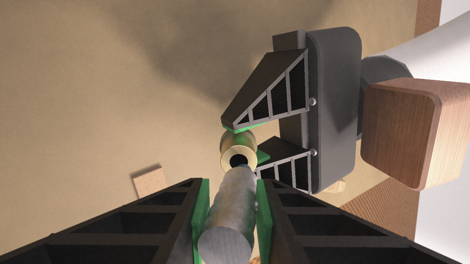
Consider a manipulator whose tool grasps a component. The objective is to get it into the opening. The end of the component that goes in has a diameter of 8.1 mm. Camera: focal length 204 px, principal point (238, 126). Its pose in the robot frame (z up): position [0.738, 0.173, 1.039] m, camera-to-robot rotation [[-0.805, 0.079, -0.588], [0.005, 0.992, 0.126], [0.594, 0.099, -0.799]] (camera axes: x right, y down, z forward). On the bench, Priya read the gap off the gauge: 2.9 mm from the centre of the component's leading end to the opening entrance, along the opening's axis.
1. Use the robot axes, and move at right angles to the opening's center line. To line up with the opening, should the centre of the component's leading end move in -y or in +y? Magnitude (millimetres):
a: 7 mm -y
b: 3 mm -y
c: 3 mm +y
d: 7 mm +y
b
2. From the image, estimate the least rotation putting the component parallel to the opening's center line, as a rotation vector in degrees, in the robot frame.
[-5, -8, 6]
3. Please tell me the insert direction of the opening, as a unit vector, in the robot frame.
[-0.57, -0.23, -0.79]
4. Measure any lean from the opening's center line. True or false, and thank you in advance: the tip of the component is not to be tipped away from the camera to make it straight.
True
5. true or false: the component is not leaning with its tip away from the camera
false
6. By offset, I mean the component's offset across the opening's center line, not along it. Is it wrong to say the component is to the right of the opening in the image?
No
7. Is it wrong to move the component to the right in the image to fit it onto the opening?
Yes
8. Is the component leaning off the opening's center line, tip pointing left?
no
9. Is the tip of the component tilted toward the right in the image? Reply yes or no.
yes
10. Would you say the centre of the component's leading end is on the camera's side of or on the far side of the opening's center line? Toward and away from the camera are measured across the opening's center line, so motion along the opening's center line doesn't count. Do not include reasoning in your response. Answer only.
far side
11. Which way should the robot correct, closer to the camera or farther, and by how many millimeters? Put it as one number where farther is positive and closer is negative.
-3 mm
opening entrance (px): (238, 162)
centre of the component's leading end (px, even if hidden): (243, 170)
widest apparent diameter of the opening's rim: 19 px
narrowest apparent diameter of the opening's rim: 16 px
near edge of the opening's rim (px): (238, 153)
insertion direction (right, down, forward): [-0.01, -0.35, 0.94]
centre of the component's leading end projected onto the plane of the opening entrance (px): (243, 167)
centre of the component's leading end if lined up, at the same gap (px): (238, 165)
